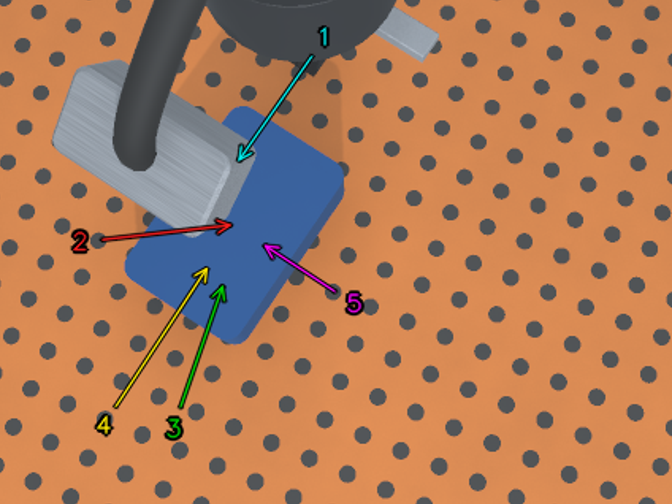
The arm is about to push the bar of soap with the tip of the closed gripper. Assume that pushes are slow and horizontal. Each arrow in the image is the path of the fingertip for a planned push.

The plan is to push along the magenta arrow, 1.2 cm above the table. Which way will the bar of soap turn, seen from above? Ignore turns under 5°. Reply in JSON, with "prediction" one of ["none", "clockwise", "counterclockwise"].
{"prediction": "none"}
